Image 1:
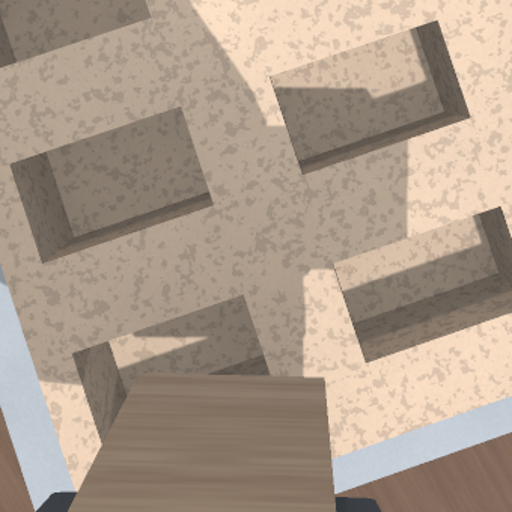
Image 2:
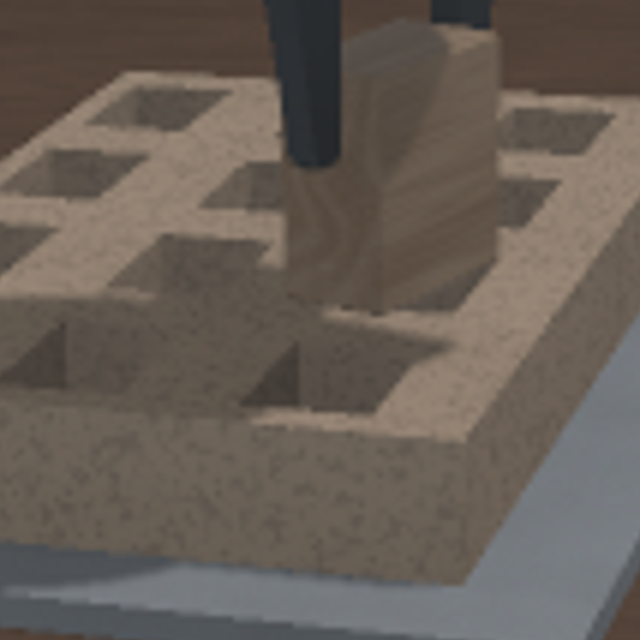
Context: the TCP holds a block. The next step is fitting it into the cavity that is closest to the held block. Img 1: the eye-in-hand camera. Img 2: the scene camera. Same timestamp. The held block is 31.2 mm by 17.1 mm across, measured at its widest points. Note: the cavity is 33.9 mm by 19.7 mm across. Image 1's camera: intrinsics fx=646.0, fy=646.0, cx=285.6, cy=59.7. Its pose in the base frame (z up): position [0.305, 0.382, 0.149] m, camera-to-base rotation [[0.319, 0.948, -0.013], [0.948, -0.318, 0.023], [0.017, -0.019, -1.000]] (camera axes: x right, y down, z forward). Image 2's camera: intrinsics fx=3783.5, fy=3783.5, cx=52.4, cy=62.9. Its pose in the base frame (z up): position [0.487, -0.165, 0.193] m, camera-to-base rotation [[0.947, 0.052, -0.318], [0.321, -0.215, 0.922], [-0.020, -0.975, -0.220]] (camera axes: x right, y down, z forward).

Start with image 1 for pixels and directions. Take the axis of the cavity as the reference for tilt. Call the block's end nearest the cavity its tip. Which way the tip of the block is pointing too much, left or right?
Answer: It points too much to the right.

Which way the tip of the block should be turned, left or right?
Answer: It should be turned to the left.

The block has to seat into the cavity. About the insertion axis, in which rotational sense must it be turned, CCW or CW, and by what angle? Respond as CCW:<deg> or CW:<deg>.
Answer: CCW:19

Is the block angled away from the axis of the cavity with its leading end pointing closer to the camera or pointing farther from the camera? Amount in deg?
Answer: Closer, 1°

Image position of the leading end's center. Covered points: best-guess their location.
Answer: (231, 424)

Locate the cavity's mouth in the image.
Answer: (174, 373)

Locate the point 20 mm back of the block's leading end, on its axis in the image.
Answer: (216, 504)

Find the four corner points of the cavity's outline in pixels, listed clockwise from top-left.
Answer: (71, 353), (243, 294), (276, 394), (104, 454)

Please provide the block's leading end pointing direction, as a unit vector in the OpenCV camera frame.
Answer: [0.02, 0.01, 1.00]

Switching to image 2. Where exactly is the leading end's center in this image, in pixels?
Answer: (393, 280)

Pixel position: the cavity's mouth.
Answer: (334, 375)

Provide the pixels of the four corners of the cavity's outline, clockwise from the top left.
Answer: (299, 338), (427, 348), (371, 416), (237, 405)

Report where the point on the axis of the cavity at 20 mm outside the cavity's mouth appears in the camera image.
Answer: (333, 243)

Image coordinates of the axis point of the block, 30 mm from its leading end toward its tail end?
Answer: (391, 83)

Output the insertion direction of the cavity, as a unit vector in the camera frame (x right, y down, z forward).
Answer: [0.02, 0.98, 0.22]

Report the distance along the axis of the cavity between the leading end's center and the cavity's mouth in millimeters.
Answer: 12.1 mm

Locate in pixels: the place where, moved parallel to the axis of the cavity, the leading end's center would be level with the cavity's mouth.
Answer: (393, 359)

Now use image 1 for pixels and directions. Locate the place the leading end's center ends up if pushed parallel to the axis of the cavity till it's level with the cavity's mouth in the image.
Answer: (235, 389)
